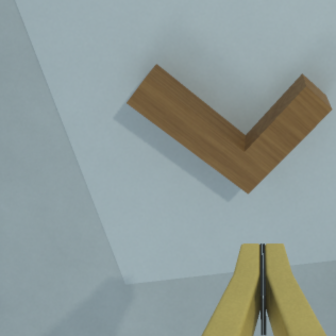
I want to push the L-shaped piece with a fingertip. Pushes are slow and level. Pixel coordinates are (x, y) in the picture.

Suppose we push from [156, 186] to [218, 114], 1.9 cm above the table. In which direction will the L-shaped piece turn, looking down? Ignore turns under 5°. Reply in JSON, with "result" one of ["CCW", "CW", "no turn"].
{"result": "CW"}
